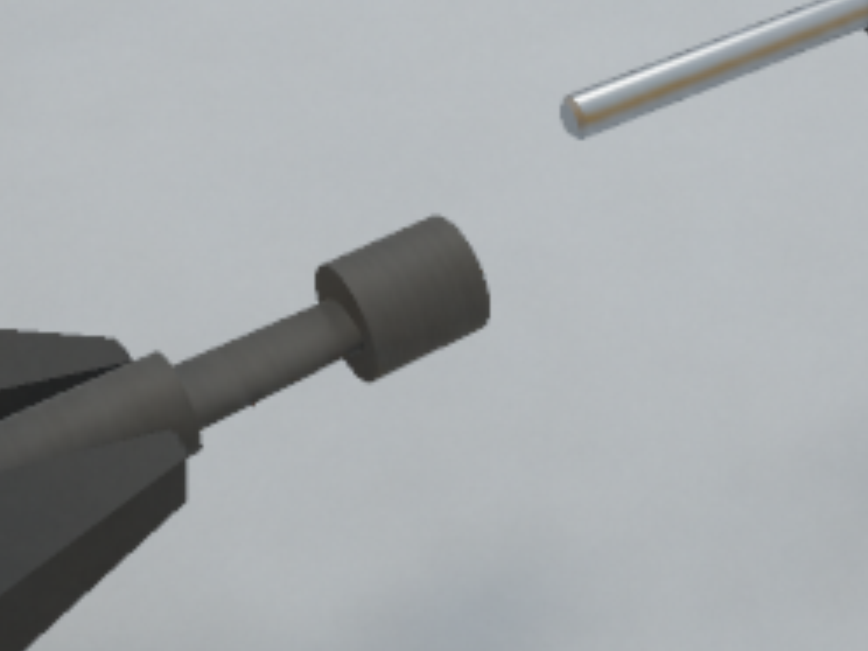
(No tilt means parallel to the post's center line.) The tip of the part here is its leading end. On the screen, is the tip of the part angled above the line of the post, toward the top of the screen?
Yes
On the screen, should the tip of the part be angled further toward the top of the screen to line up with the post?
No
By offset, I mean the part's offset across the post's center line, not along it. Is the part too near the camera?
No
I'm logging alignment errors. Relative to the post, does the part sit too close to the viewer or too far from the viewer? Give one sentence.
It sits too far from the viewer.
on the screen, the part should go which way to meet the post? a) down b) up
b
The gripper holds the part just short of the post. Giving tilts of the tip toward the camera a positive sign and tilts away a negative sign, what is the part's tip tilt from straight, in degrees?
-2°
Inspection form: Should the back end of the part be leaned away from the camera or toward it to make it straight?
The back end should be leaned 2° away from the camera.
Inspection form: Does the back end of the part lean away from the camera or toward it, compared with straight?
The back end leans 2° toward the camera.
